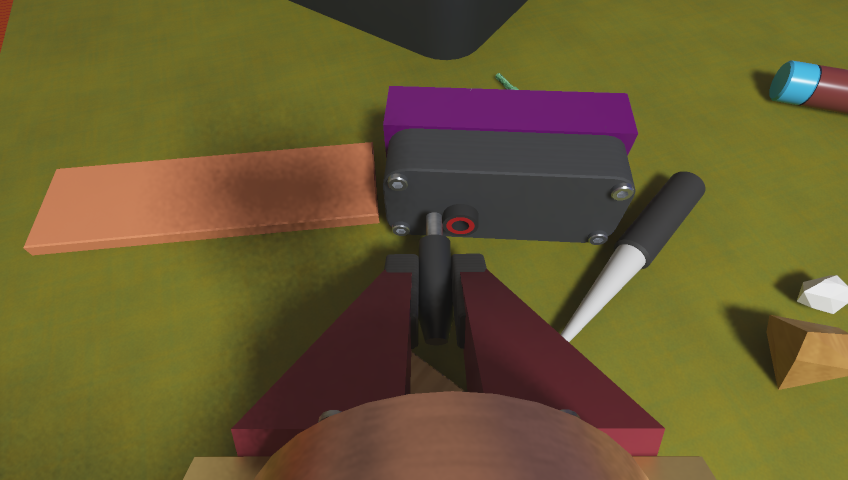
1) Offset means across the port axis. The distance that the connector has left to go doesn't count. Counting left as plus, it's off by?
9 mm

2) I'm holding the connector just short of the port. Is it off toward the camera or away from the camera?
It's off toward the camera.

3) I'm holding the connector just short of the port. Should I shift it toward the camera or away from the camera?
I should shift it away from the camera.

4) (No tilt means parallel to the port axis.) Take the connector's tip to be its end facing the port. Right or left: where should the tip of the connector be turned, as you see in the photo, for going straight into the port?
right

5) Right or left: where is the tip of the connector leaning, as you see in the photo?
left

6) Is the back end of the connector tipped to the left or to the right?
right

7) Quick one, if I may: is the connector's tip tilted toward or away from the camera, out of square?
Toward

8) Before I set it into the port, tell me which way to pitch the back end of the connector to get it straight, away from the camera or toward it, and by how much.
Toward the camera by 5°

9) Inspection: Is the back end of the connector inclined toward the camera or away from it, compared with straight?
The back end is inclined 5° away from the camera.
